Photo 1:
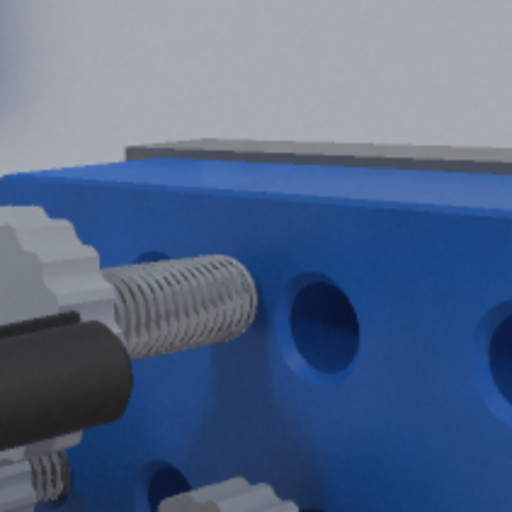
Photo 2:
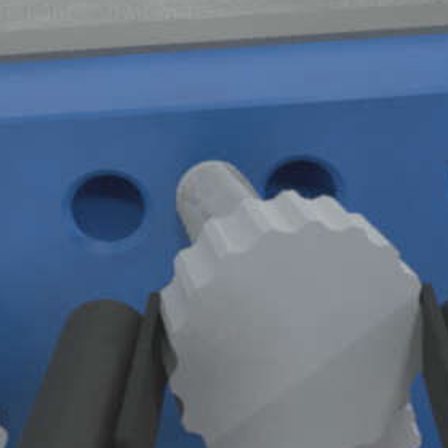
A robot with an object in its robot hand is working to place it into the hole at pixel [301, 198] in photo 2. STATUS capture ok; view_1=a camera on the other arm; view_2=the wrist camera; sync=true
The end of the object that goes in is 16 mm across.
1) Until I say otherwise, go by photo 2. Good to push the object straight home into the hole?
Not yet. Tilt the object's back end 12° left and 3° away from the camera, pivoting on its tip. Move the object 19.2 mm right and 5.8 mm away from the camera. Then push it straight in.
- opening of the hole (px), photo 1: (316, 329)
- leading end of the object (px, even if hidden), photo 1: (223, 297)
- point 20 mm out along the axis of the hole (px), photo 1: (231, 349)
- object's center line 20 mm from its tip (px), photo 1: (154, 308)
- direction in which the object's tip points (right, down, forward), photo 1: [0.63, -0.06, 0.77]
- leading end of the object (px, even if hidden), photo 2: (211, 194)
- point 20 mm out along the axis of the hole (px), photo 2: (313, 242)
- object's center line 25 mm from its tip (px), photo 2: (239, 241)
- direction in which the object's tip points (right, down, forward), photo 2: [-0.25, -0.15, 0.96]
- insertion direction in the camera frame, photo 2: [-0.06, -0.24, 0.97]
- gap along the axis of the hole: 3.4 mm
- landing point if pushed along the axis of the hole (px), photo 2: (211, 188)
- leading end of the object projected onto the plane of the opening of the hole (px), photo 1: (237, 294)

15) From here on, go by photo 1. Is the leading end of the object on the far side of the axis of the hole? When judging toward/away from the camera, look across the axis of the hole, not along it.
yes

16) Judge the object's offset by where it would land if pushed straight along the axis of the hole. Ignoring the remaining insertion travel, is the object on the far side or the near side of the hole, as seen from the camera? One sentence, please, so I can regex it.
It is on the far side.
